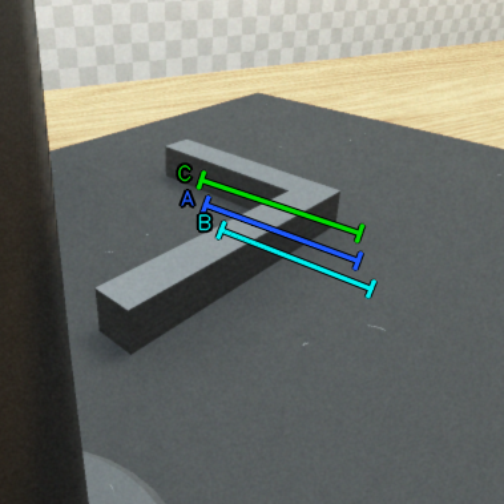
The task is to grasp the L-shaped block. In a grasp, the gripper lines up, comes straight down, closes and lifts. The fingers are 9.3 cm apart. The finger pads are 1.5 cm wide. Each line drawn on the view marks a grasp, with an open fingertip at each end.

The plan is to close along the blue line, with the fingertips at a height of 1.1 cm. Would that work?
Yes
